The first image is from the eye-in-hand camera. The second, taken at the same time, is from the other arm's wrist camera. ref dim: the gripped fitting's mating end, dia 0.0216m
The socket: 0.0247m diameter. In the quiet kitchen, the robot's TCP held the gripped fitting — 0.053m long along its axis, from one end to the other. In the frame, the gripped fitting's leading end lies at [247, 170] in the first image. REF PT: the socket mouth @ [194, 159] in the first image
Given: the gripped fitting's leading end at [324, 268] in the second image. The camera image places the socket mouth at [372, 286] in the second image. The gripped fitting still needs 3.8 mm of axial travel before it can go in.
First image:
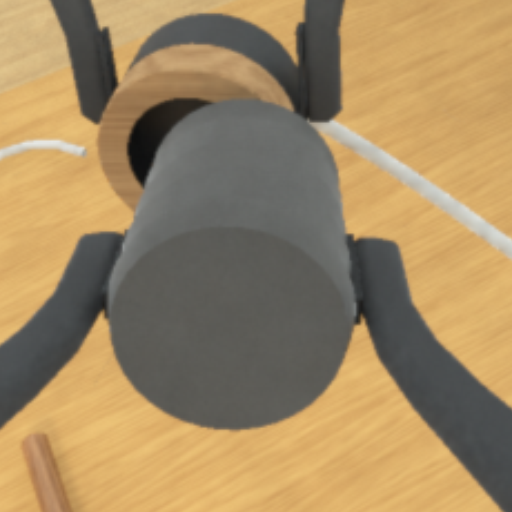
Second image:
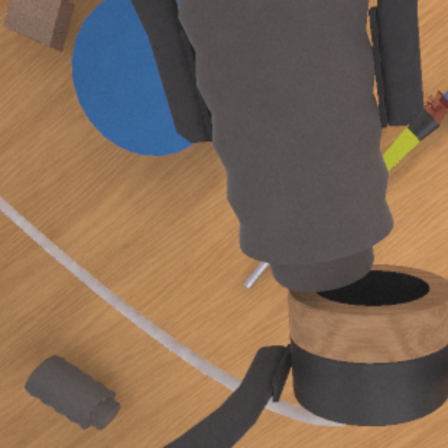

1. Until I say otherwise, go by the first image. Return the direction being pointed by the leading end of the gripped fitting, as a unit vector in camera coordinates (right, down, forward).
[0.01, -0.43, 0.91]
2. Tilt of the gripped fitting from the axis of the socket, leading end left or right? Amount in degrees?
left, 3°
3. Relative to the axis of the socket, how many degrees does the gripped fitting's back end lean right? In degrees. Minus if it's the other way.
3
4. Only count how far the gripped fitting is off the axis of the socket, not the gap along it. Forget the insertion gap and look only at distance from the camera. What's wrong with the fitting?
Too close to the camera.
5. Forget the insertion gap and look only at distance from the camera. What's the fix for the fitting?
Move it away from the camera.
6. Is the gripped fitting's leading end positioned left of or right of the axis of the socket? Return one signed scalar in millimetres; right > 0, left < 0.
9.5
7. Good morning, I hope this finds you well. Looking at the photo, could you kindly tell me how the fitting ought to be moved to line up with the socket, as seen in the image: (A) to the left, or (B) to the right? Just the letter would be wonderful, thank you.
A
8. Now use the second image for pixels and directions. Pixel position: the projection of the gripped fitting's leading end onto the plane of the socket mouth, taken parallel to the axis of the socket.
[324, 285]
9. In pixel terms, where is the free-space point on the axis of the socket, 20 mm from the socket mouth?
[372, 190]
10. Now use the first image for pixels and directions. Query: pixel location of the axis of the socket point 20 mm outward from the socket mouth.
[171, 223]
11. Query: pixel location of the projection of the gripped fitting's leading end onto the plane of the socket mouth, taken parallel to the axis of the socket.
[250, 159]
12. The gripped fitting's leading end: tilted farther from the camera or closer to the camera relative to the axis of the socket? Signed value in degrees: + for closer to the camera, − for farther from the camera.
-12
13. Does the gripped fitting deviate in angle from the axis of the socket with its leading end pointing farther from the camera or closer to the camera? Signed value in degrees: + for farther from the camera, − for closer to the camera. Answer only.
12
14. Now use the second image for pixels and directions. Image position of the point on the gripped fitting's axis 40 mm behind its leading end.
[285, 60]
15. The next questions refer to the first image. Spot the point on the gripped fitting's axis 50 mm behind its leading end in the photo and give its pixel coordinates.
[230, 320]
